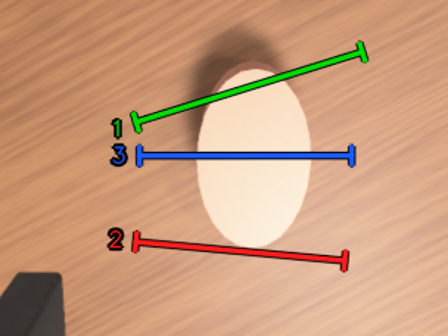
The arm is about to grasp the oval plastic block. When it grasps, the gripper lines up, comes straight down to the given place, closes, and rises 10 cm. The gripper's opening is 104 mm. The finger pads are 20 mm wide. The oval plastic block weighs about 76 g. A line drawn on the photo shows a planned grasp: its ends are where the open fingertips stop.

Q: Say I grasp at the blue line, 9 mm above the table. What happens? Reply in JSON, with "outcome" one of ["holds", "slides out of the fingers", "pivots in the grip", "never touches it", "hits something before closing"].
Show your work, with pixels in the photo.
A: Open fingertips: [139, 155] and [351, 155]
Way in: clear.
The fingers overlap it by 15 mm from their tips.
Width at the pads: 52 mm
Once gripped, the pads press on it head-on.
Weight: about 76 g
Center of mass: [252, 152], 3 mm horizontally from the middle of where it's gripped
The pads can hold that.
Answer: {"outcome": "holds"}
